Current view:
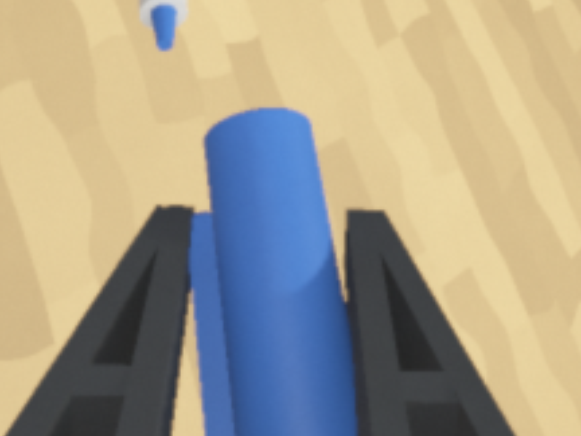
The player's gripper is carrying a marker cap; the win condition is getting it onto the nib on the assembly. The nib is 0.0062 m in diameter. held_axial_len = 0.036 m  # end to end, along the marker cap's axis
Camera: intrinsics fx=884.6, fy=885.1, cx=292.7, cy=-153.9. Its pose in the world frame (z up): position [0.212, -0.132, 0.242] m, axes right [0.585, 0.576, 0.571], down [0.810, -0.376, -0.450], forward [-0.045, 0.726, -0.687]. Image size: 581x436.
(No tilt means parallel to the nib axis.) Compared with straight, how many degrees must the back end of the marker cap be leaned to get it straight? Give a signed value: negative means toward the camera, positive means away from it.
-15°
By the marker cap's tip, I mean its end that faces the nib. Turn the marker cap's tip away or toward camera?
away
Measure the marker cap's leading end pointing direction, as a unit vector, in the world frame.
[-0.73, 0.65, -0.20]
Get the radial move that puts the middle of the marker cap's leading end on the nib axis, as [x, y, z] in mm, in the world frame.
[-5.2, -6.3, -3.7]
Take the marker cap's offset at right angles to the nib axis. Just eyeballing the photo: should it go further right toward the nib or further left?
It should go further left.
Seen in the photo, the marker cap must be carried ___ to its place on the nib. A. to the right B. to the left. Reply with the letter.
B
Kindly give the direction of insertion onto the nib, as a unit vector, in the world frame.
[-0.58, 0.71, -0.40]
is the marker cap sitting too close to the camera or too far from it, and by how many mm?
too far from the camera, 1.2 mm
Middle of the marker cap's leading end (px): (257, 130)
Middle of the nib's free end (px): (165, 45)
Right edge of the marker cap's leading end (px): (310, 122)
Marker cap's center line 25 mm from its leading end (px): (298, 412)
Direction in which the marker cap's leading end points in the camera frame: [-0.17, -0.74, 0.65]
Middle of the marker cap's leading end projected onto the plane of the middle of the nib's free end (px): (244, 43)
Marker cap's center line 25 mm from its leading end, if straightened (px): (295, 387)
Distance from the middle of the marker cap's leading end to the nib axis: 0.0090 m
